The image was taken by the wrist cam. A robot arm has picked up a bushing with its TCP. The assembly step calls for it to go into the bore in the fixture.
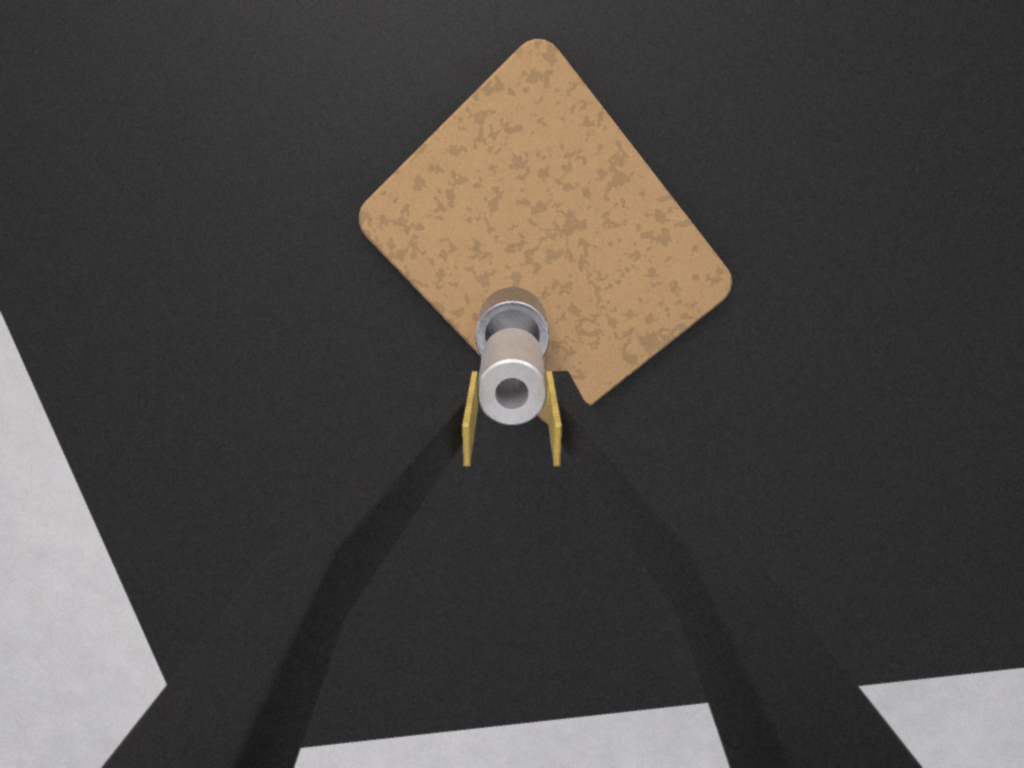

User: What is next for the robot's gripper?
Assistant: It's lined up and straight, so slide it straight in.
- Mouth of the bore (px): (512, 338)
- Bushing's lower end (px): (512, 357)
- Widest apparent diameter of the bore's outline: 55 px
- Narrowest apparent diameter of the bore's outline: 53 px
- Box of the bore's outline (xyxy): [484, 311, 540, 364]
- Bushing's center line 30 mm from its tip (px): (511, 392)
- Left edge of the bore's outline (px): (484, 337)
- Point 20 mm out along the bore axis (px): (512, 356)
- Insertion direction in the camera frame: [0.00, -0.35, 0.94]
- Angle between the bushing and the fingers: 0.2 degrees
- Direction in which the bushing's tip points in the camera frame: [0.00, -0.35, 0.94]
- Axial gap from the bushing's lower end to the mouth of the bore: 20.8 mm
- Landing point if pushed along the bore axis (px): (512, 337)
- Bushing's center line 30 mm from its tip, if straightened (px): (512, 392)
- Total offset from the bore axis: 0.1 mm
